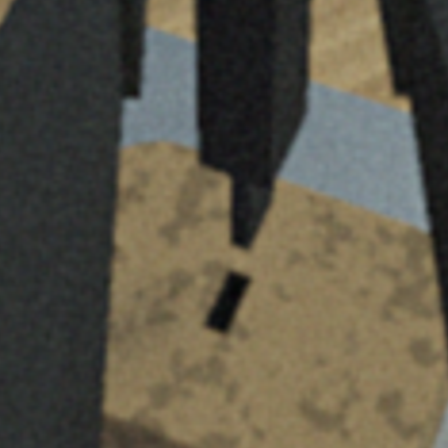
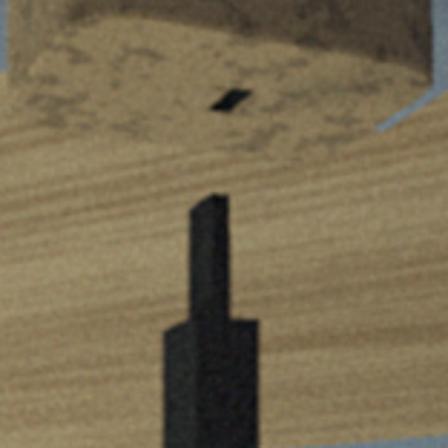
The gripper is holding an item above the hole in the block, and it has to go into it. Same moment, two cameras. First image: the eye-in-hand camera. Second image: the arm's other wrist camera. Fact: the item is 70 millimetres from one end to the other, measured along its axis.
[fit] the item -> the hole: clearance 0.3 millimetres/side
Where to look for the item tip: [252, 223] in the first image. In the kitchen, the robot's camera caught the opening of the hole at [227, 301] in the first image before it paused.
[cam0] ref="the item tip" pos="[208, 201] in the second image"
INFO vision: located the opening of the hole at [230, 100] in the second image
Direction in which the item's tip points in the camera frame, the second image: [-0.01, -1.00, 0.07]
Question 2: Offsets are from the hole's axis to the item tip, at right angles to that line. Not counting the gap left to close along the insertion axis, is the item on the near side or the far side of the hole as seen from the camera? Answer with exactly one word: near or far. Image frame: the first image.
far
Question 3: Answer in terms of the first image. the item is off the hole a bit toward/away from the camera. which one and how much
away, 2 mm
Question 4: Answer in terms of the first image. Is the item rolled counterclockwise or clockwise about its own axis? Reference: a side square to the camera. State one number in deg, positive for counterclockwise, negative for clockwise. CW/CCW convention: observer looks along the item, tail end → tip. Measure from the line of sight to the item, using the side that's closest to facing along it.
-22
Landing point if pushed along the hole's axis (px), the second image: [207, 108]
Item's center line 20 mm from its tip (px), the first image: [253, 104]
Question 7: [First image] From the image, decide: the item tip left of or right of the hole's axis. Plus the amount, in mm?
2 mm right
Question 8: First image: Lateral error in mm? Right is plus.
2 mm
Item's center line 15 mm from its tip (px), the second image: [209, 329]
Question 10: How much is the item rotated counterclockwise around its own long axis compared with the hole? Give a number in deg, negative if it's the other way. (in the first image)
0
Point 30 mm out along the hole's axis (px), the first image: [227, 131]
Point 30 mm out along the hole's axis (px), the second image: [232, 359]
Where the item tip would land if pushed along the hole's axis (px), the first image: [251, 282]
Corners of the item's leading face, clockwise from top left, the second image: [187, 209], [212, 191], [230, 194], [205, 211]
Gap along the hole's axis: 11 mm
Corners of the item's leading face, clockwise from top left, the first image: [254, 193], [274, 200], [249, 253], [229, 246]
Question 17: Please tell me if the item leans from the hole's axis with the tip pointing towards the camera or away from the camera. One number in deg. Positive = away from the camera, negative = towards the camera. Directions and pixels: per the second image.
0
